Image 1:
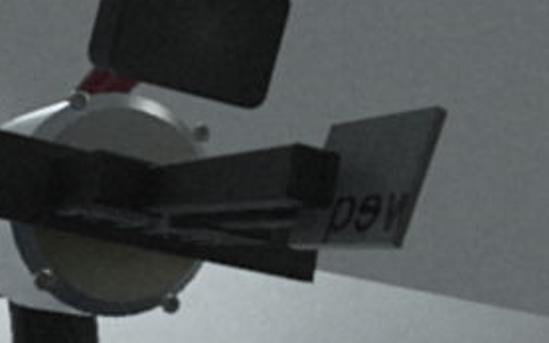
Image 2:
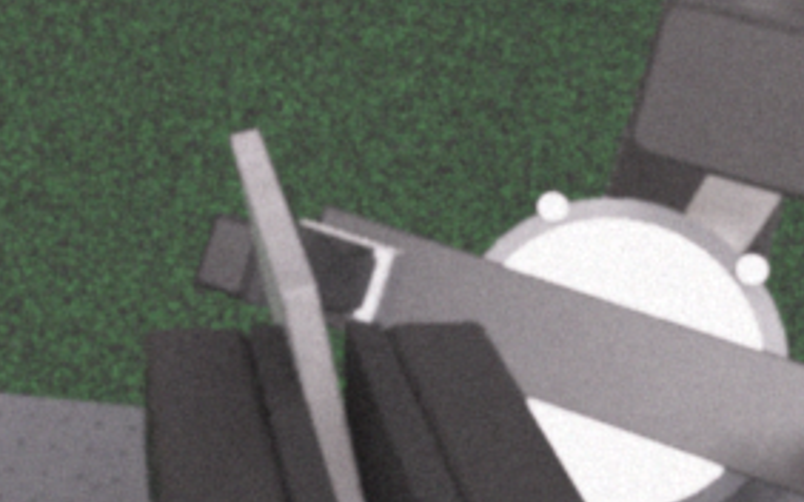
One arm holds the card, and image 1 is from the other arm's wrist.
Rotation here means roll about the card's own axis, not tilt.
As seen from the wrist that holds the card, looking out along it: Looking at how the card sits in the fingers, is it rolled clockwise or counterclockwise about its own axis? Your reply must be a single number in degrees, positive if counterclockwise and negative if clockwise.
13
